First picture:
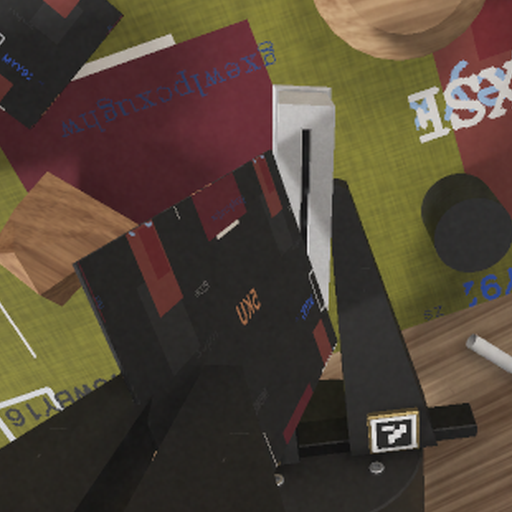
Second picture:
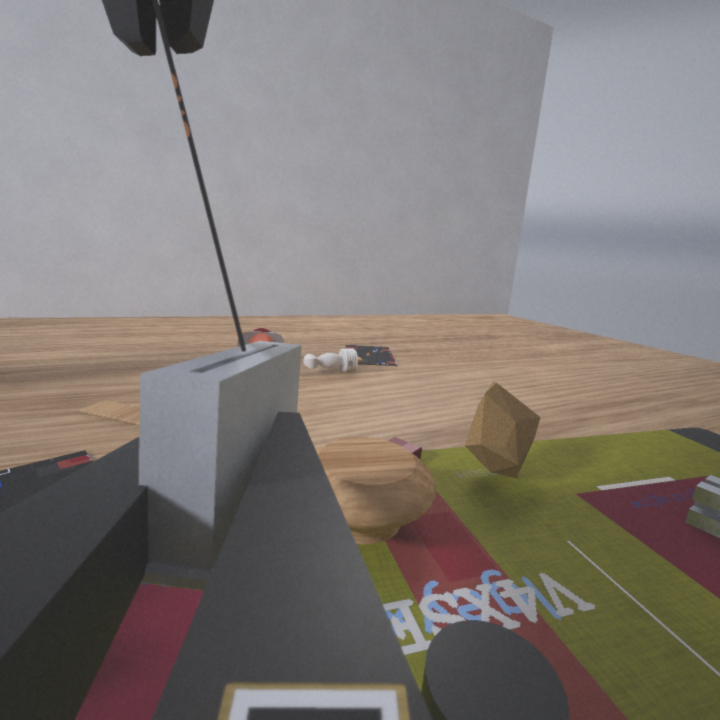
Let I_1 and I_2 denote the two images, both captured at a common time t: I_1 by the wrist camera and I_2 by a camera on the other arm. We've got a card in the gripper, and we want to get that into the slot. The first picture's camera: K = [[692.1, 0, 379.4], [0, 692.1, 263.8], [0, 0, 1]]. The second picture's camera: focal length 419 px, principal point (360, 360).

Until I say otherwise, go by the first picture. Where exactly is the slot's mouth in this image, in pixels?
(303, 235)

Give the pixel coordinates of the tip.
(304, 249)

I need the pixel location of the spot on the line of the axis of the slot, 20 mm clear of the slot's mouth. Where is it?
(306, 260)

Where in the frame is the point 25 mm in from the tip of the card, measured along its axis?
(276, 283)

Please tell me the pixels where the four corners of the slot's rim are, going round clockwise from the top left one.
(302, 132), (310, 132), (304, 330), (298, 330)

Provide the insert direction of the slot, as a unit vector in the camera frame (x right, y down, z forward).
[-0.14, -0.32, 0.94]

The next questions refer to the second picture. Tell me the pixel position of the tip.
(243, 345)

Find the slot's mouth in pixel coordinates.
(246, 354)

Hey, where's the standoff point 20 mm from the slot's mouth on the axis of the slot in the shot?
(250, 274)

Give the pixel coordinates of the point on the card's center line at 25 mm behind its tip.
(217, 242)

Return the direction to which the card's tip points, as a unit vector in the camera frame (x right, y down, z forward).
[0.21, 0.97, 0.14]

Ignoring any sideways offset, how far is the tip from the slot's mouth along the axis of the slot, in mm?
2.7 mm

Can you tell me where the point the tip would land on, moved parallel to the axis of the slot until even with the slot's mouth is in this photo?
(242, 356)

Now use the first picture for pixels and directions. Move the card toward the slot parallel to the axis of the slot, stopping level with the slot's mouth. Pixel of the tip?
(304, 246)

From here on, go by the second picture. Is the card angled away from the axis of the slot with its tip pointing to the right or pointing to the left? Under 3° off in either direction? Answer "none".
right

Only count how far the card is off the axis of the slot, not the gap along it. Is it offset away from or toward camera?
Toward

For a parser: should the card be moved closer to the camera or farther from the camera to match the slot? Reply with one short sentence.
It should be moved farther from the camera.

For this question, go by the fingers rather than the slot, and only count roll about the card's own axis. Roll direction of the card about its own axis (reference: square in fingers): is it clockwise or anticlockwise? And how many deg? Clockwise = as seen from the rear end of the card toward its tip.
20.5° anticlockwise

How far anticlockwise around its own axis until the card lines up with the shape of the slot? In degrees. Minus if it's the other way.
-20.4

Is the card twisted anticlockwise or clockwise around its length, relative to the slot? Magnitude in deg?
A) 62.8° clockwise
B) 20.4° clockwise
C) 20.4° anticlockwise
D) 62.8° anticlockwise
C

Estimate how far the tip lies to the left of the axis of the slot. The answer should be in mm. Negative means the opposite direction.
0.7

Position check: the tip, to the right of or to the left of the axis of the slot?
left

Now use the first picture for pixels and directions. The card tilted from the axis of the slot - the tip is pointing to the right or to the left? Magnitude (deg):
16.9° right
